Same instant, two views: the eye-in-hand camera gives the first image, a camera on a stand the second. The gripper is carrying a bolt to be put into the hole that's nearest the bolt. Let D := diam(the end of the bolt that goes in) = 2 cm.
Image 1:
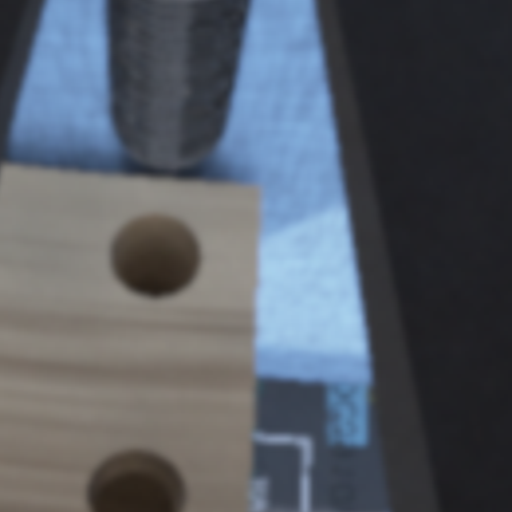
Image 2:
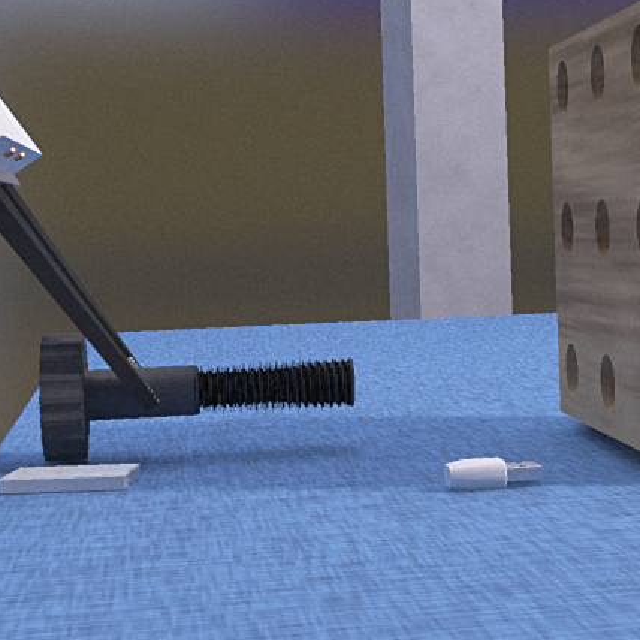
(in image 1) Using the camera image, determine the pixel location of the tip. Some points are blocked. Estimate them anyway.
(169, 115)

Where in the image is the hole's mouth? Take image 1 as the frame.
(155, 255)

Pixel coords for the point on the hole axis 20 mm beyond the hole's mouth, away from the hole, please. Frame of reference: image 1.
(157, 232)

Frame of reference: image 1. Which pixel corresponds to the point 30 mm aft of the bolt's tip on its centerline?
(175, 37)

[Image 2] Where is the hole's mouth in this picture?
(571, 369)

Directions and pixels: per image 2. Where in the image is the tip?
(352, 382)

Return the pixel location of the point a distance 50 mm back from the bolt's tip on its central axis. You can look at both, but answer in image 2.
(224, 388)

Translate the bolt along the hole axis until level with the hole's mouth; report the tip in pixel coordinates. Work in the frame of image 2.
(571, 371)

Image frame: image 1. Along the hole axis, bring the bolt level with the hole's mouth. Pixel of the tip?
(155, 253)

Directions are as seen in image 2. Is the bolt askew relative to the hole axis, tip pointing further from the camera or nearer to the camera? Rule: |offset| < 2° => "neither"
neither

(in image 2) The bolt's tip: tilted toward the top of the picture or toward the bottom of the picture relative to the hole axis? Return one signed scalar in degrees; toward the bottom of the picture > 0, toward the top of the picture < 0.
0
